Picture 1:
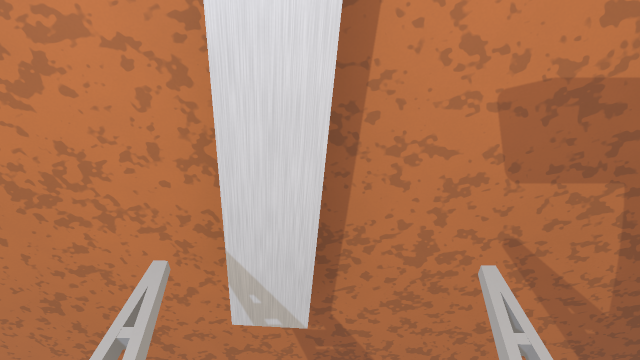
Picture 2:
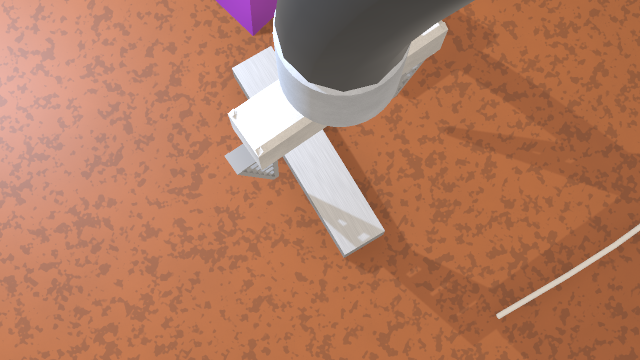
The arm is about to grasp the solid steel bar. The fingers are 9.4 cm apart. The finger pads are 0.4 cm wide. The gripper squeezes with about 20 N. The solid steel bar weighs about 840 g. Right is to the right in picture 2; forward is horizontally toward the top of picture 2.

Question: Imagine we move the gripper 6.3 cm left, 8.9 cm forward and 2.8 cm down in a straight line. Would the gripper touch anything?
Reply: No
